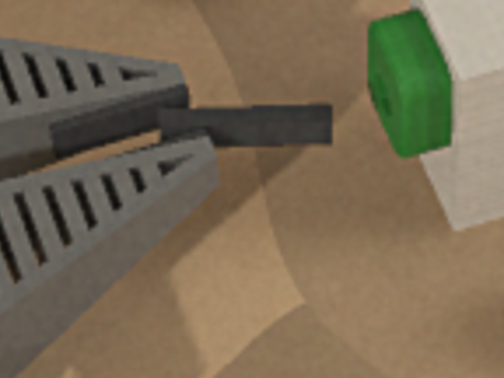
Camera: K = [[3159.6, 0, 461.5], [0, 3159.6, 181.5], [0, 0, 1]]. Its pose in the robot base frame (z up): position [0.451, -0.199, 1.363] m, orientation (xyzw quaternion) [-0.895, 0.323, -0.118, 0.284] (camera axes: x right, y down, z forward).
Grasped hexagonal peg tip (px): [332, 124]
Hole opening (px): [383, 95]
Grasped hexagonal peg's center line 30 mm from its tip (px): [162, 129]
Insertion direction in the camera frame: [0.93, -0.28, 0.23]
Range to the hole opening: 56.4 cm
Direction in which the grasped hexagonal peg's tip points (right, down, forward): [1.00, -0.03, 0.07]
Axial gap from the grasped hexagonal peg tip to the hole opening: 11 mm
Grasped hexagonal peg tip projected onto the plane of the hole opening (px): [388, 107]
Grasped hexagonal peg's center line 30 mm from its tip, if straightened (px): [170, 170]
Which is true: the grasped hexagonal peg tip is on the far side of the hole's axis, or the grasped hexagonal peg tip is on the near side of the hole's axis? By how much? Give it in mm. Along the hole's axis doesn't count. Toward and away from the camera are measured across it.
Hard to tell from this view: probably between 10 mm to the near side and 2 mm to the far side. A closer look or another angle would help.
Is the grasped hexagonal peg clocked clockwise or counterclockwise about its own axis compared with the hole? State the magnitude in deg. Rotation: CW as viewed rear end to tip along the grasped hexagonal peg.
Can't tell exactly from this view: somewhere between 20° clockwise and 17° counterclockwise. A closer look or another angle would help.
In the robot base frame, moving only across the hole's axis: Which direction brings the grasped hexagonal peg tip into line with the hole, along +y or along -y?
+y
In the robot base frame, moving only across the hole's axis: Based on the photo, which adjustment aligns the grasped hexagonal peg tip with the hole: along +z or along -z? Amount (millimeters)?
0 mm
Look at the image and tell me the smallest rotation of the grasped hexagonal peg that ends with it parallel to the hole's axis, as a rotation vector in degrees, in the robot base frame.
[0, -1, 17]
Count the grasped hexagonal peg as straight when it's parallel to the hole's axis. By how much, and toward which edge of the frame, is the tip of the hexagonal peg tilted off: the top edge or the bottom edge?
14° toward the bottom edge
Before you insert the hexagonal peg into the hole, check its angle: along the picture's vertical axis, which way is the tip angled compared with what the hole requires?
Down
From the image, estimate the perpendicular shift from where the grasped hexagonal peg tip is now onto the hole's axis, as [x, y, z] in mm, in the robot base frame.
[0.9, 2.5, 0.2]
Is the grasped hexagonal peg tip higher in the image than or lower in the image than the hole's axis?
Lower
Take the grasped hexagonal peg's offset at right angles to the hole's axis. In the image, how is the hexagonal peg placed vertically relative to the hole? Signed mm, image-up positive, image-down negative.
-2 mm
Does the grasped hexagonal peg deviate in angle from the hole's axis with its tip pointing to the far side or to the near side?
Near side
